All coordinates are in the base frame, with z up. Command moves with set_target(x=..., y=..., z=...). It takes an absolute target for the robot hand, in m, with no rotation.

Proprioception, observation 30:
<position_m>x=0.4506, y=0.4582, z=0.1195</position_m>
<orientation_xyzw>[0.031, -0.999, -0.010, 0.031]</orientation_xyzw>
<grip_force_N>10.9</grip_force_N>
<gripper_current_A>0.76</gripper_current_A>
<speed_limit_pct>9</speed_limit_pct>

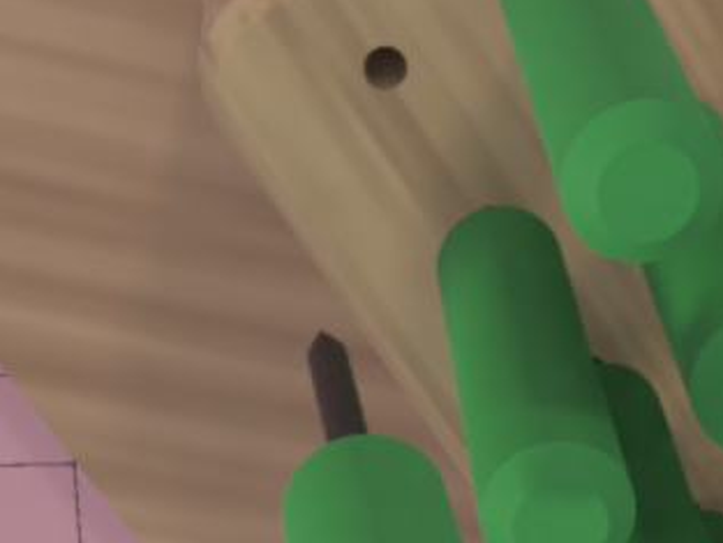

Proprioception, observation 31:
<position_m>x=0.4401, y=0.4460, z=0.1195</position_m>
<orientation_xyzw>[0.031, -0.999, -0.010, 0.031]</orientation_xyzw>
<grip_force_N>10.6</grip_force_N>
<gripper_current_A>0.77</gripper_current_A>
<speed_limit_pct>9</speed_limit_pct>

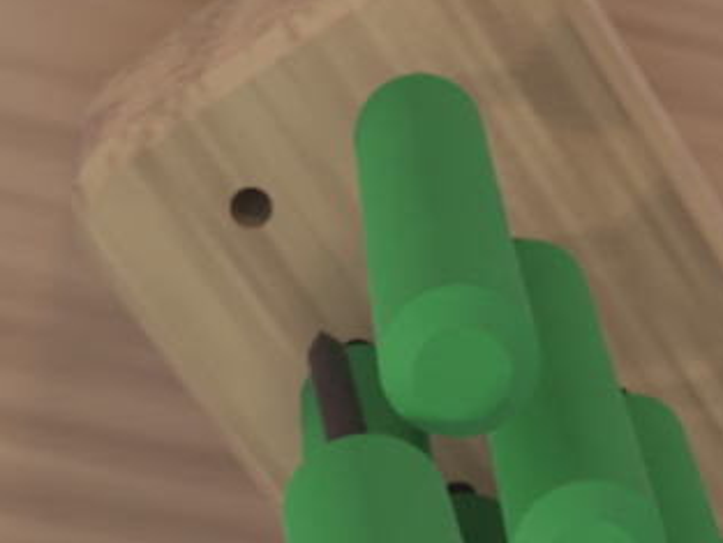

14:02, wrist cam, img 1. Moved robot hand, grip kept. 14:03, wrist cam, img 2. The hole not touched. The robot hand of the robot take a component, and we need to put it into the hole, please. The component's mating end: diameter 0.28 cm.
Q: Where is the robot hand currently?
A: x=0.4401, y=0.4460, z=0.1195
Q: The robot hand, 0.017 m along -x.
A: set_target(x=0.4231, y=0.4460, z=0.1195)
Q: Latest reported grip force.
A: 10.6 N
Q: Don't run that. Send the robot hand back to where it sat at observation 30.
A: set_target(x=0.4506, y=0.4582, z=0.1195)
